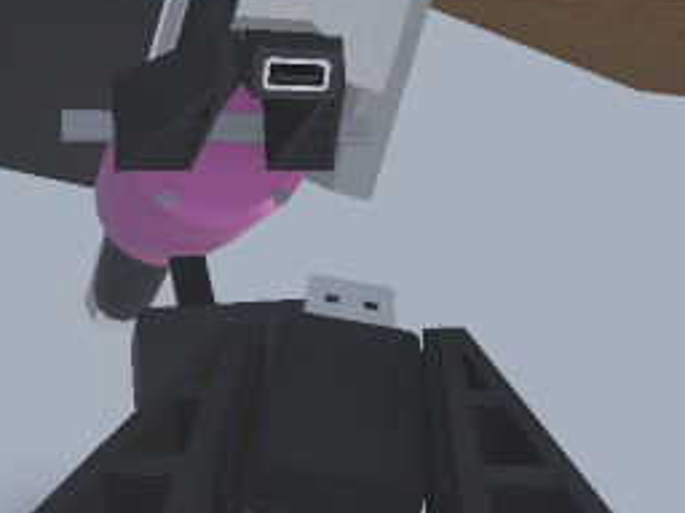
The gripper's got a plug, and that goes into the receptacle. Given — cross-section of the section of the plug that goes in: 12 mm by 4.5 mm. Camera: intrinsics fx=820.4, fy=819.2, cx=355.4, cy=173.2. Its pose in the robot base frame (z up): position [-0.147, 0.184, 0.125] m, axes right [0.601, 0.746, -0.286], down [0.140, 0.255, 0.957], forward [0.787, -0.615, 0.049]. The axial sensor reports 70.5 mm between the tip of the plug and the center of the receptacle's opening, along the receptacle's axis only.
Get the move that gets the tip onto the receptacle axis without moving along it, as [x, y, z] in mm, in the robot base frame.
[5.7, 6.0, -10.3]
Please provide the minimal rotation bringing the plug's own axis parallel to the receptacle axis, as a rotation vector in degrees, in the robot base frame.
[-7, 3, -19]
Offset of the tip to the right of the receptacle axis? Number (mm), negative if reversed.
-11.5
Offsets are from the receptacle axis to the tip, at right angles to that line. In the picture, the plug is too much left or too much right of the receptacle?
Too much left
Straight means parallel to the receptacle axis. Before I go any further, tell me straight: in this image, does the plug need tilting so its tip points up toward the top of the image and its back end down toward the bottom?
Yes
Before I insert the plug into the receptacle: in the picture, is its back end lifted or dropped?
Lifted
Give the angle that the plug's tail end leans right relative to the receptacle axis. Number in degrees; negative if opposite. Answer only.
-20
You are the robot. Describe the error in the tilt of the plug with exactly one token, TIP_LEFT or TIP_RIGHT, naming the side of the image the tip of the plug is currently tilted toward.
TIP_RIGHT
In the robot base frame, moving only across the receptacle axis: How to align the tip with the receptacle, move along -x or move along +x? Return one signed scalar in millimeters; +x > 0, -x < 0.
+5.7
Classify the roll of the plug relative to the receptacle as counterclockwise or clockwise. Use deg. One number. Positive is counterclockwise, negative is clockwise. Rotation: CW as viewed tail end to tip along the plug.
-2
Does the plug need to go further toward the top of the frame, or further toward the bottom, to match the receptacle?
Further toward the top
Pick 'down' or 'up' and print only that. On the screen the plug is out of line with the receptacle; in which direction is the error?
down
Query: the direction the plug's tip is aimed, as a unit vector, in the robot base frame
[0.68, -0.64, -0.35]
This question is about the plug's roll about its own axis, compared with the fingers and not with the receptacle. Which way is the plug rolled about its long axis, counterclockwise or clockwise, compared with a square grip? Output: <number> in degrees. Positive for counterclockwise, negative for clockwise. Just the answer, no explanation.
-11
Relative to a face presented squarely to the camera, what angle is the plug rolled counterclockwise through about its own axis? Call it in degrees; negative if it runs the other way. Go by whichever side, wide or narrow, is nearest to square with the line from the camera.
-7
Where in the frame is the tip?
(349, 293)
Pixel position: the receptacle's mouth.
(296, 74)
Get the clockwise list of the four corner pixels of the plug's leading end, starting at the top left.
(310, 272), (395, 287), (388, 314), (305, 299)
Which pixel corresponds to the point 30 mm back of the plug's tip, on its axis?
(339, 444)
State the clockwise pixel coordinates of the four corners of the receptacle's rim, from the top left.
(269, 62), (325, 65), (322, 86), (267, 84)
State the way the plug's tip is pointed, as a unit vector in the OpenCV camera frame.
[0.03, -0.40, 0.91]
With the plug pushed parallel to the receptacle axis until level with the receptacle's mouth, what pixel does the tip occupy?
(245, 109)
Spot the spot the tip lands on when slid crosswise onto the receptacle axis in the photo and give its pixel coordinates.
(427, 239)
